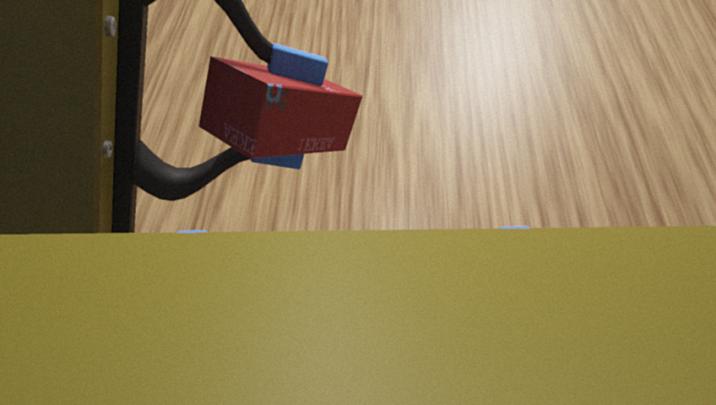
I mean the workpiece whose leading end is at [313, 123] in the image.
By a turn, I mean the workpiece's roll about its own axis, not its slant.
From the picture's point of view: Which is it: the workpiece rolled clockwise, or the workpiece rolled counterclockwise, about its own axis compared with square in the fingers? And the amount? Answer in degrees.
3 deg clockwise

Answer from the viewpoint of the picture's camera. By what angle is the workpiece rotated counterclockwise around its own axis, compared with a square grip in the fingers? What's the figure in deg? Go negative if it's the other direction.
-3

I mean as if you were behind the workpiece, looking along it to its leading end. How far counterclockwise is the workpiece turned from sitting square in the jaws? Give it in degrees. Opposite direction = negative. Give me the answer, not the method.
3

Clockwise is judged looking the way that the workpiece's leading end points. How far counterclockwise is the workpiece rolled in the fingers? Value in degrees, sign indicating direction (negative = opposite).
3

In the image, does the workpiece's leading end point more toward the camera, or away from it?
Toward
